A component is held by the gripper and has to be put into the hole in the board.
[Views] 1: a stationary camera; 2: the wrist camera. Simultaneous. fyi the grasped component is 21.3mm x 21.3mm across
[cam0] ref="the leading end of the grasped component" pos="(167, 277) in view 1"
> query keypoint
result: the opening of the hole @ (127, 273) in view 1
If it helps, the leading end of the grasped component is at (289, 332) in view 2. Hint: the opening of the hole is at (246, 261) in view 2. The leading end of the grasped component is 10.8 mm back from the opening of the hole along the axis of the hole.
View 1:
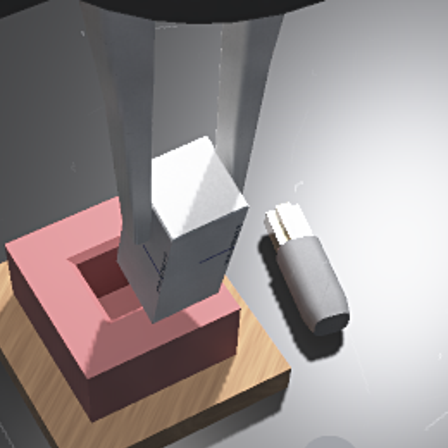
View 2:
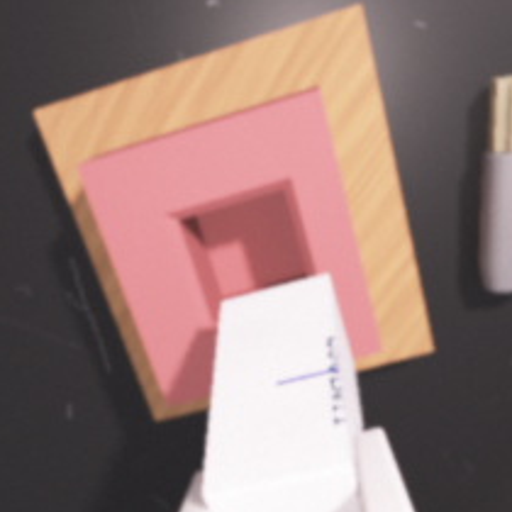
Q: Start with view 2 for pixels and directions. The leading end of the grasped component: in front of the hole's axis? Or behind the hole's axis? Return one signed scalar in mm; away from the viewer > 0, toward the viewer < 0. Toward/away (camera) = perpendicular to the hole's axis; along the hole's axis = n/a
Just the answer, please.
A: +10
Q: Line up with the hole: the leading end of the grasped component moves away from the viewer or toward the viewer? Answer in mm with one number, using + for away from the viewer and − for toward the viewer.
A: -10
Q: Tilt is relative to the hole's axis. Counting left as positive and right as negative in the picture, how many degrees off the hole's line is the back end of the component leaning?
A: -5°
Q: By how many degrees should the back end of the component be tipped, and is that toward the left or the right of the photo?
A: 5°, toward the left.
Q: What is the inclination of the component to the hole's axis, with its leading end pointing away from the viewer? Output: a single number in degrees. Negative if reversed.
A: -13
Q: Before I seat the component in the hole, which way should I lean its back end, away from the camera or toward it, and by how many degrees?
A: Toward the camera, by 13 degrees.
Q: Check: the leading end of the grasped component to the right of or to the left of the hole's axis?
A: right
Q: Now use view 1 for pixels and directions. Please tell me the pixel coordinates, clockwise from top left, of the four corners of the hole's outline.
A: (75, 261), (142, 231), (180, 285), (111, 316)
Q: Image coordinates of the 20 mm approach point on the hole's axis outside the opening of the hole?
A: (125, 230)
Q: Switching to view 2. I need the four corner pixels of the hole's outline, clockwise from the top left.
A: (176, 221), (283, 190), (313, 298), (211, 326)
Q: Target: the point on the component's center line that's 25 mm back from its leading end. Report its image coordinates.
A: (291, 408)
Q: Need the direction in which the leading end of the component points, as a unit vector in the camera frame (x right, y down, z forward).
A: [-0.01, -0.66, 0.75]
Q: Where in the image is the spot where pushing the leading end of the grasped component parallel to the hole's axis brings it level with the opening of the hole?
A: (290, 316)
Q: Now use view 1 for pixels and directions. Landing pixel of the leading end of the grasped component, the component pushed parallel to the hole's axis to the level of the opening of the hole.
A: (167, 299)
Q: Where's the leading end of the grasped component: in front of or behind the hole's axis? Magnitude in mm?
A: 10 mm in front
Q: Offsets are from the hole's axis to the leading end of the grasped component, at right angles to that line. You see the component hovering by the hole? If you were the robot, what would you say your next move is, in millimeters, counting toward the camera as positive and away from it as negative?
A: -10 mm
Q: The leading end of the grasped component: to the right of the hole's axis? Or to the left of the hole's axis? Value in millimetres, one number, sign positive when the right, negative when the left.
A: +12
